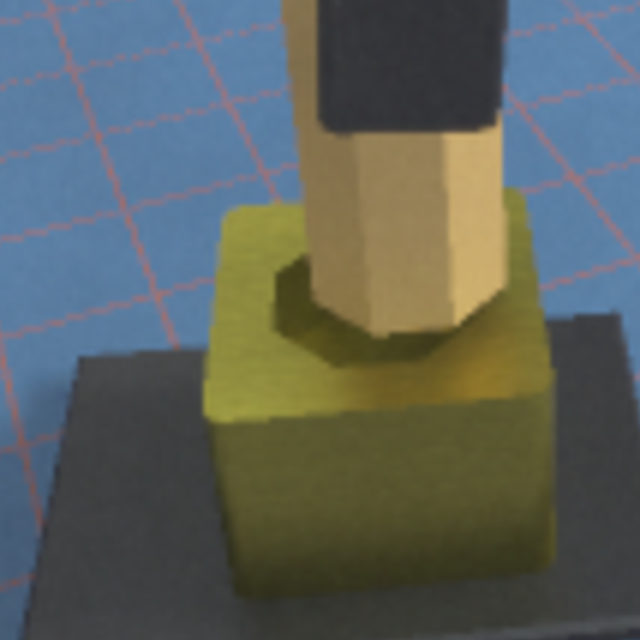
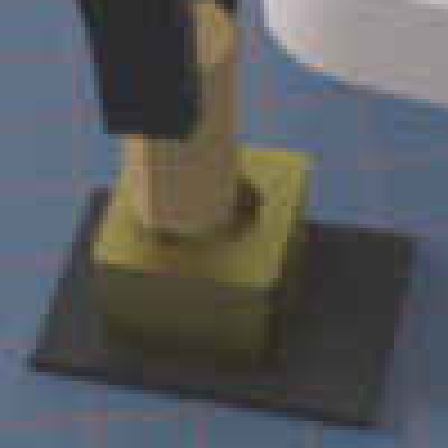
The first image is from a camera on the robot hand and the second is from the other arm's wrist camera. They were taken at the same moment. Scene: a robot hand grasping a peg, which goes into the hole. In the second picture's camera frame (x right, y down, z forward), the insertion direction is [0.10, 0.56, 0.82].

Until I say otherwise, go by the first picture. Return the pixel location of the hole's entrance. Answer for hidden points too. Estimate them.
(377, 293)
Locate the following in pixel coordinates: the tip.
(409, 273)
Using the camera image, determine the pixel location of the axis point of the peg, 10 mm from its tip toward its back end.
(403, 189)
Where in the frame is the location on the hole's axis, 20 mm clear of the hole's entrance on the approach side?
(362, 121)
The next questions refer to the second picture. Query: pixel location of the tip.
(183, 197)
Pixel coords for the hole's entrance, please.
(202, 206)
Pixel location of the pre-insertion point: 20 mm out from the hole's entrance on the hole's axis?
(200, 122)
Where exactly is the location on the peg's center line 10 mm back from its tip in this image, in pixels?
(182, 155)
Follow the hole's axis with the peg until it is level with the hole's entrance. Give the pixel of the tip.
(183, 204)
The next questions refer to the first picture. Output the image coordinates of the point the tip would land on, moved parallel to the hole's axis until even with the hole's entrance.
(410, 289)
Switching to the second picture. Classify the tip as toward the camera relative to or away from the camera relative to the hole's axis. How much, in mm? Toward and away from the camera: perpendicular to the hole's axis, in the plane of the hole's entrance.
1 mm away
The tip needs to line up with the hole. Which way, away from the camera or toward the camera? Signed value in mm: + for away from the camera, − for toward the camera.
-1
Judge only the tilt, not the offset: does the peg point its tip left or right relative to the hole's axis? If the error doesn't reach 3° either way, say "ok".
ok
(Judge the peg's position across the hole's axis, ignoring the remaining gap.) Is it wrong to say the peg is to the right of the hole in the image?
Yes
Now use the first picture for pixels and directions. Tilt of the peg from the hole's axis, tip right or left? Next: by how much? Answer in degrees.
0°
